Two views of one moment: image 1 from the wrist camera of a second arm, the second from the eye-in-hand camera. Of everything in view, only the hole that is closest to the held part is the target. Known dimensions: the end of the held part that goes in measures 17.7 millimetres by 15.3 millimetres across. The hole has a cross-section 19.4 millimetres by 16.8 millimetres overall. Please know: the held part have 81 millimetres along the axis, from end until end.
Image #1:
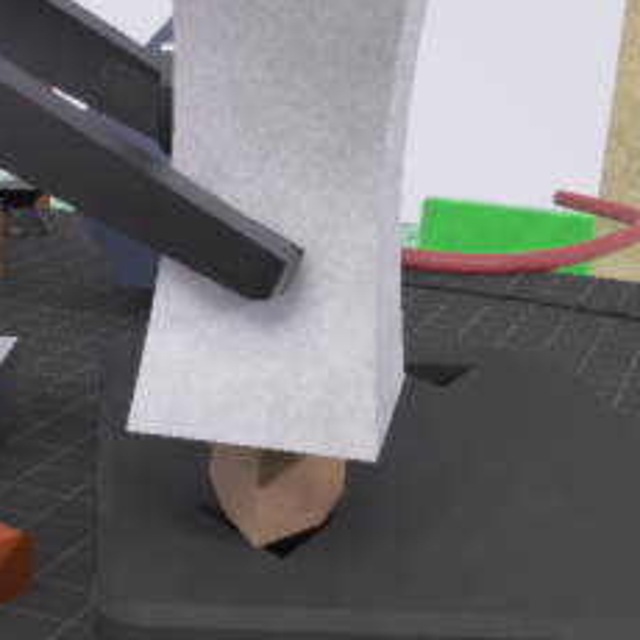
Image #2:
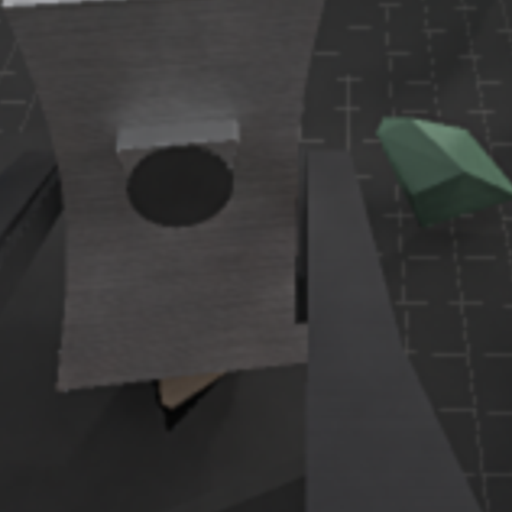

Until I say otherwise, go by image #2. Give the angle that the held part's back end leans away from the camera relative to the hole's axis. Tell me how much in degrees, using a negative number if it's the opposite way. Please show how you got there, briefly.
Tip at (195, 366)
50 mm back along its center line: (180, 120)
If it were straight, that would be at (181, 120)
The difference has a component of 0.1 px further from the camera
At about 4.75 px/mm, that's 0.1 / 4.75 = 0.0 mm
Its back end leans asin(0.0 / 50) = 0° that way
Answer: 0
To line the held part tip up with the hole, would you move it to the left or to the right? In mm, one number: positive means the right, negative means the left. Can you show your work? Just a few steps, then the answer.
Tip at (195, 366), hole at (186, 365)
Gap along the axis ≈ 0.2 mm
Pushed straight in, it lands at (195, 367)
Its miss has a component of 9.6 px to the right
Scale that way ≈ 6.27 px/mm
Offset = 9.6 / 6.27 = 1.5 mm
Answer: -1.5
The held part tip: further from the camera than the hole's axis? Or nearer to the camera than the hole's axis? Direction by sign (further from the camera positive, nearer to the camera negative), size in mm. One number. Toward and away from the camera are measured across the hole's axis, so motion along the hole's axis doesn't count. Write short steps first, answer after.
Image #2: tip at (195, 366), hole at (186, 365)
Image #1: tip at (266, 526), hole at (272, 524)
Let g be the gap along the axis, d the offset away from image #2's camera, and s the offset to the right in image #2
s ≈ 1.5 mm
In image #2 it looks -0.4 mm out along the axis: 0.62 g + 0.79 d - 0.01 s = -0.4
In image #1 it looks -0.4 mm out along the axis: 0.93 g - 0.04 d - 0.35 s = -0.4
Solving: g = 0.1 mm, d = -0.6 mm
Answer: -0.6
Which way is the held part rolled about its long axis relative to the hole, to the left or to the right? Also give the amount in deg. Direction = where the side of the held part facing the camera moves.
Left, 16°
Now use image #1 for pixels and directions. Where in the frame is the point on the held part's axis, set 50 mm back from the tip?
(298, 133)
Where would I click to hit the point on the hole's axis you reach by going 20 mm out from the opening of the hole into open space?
(285, 375)
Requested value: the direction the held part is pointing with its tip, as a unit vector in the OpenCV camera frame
[-0.06, 0.96, 0.29]
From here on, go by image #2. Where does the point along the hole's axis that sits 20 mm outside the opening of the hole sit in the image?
(180, 274)
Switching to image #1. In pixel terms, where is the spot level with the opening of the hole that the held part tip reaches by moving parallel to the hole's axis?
(266, 527)
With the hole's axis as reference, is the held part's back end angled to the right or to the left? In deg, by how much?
0°
